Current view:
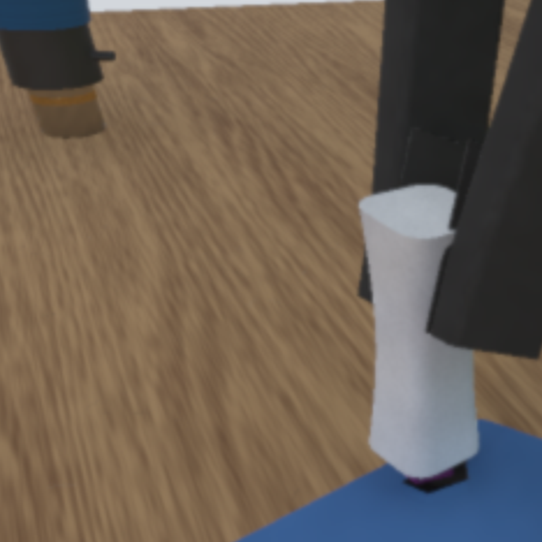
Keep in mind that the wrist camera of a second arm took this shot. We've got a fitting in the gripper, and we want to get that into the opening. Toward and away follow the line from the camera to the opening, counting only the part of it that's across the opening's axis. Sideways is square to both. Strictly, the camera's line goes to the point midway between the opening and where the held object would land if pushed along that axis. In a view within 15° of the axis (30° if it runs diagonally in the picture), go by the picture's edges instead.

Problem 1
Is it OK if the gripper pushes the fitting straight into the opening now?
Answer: No. Tilt the fitting's tail end 10° to the left and 13° away from the viewer, pivoting on its tip. Move the fitting 2 mm to the right and 2 mm toward the viewer. Then push it straight in.
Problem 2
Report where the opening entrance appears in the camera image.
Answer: [438, 475]
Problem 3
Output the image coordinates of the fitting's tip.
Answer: [425, 465]
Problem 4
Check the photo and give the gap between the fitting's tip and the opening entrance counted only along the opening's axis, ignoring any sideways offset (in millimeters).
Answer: 2
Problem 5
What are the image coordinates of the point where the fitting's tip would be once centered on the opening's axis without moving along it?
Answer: [436, 467]
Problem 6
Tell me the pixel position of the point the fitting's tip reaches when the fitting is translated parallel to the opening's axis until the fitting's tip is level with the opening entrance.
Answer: [427, 472]
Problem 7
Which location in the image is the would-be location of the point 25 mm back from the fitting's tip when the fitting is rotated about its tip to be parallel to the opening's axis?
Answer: [396, 351]
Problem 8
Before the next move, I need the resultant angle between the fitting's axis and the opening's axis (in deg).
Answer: 17
